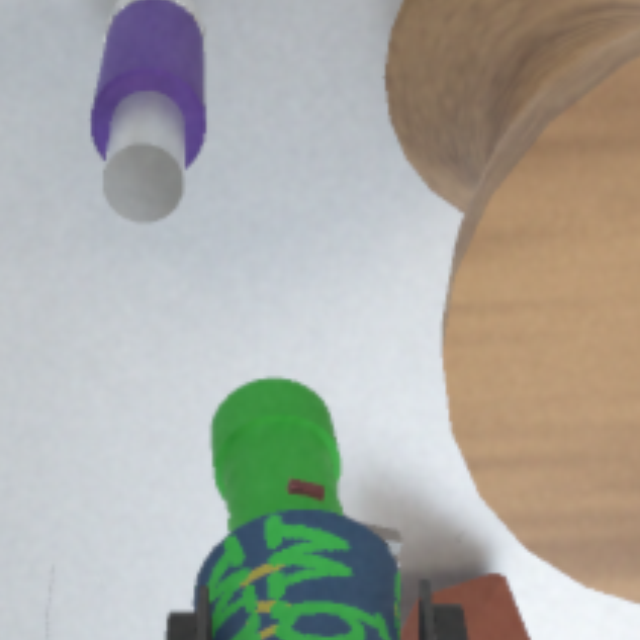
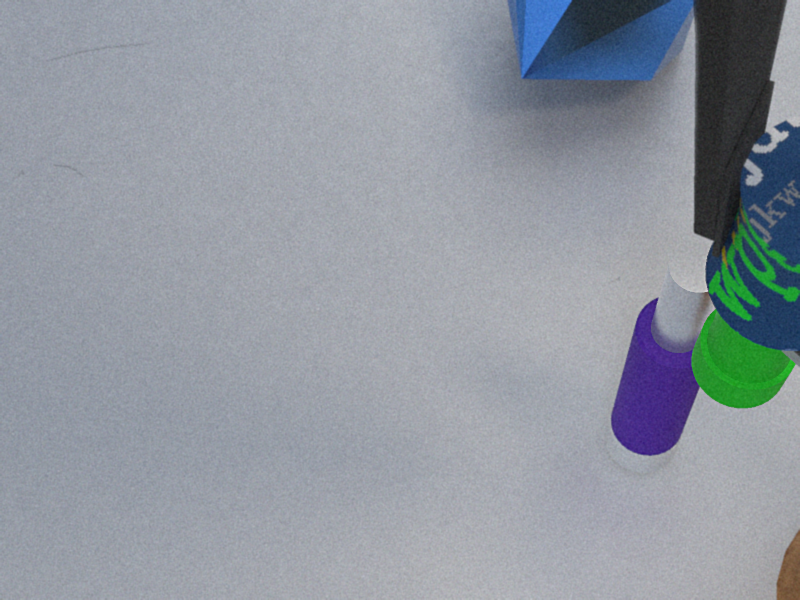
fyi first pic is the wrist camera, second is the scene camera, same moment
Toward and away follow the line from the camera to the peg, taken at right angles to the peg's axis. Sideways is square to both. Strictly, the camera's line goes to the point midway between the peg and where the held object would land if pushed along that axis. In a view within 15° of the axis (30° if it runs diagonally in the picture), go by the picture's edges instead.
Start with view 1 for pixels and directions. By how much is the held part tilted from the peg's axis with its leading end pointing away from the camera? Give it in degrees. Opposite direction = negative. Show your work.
Leading end at [271, 430]
30 mm back along its center line: [297, 595]
If it were straight, that would be at [285, 577]
The difference has a component of 18.7 px farther from the camera
At about 9.25 px/mm, that's 18.7 / 9.25 = 2.0 mm
Its tail end leans asin(2.0 / 30) = 4° that way, so its leading end points closer to the camera
So: -4
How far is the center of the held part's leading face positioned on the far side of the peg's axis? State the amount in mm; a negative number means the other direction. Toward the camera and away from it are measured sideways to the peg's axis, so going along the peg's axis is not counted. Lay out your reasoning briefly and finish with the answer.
View 1: leading end at [271, 430], peg at [143, 183]
View 2: leading end at [738, 364], peg at [697, 267]
Let g be the gap along the axis, d the offset away from view 1's camera, and s the offset to the right in view 1
s ≈ 13.4 mm
In view 1 it looks 24.5 mm out along the axis: 0.31 g + 0.94 d - 0.12 s = 24.5
In view 2 it looks -11.3 mm out along the axis: 0.5 g - 0.85 d - 0.14 s = -11.3
Solving: g = 18.2 mm, d = 21.8 mm
So: 21.8
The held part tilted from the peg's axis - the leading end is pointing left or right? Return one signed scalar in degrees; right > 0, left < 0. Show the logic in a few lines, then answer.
Leading end at [271, 430]
30 mm back along its center line: [297, 595]
If it were straight, that would be at [285, 577]
The difference has a component of 12.0 px right
At about 10.9 px/mm, that's 12.0 / 10.9 = 1.1 mm
Its tail end leans asin(1.1 / 30) = 2° that way, so its leading end points left
So: -2
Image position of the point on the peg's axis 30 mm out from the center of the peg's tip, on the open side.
[134, 283]
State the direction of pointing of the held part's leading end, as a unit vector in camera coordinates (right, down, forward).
[-0.08, -0.55, 0.83]
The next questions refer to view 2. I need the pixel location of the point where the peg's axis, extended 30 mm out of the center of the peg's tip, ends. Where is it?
[730, 165]
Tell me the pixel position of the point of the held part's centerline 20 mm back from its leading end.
[767, 309]
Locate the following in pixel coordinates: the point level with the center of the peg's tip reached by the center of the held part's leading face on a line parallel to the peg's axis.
[716, 415]
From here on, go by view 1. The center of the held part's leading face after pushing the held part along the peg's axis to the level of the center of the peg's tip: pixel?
[264, 361]
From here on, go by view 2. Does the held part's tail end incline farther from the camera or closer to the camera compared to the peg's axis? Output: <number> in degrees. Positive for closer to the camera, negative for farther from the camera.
4
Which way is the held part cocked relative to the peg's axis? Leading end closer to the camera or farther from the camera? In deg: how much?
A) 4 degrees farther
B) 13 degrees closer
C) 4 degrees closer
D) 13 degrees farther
A
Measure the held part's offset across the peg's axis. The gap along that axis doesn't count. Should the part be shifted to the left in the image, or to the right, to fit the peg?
It should be shifted to the left.
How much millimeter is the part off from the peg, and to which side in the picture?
10.6 mm to the right
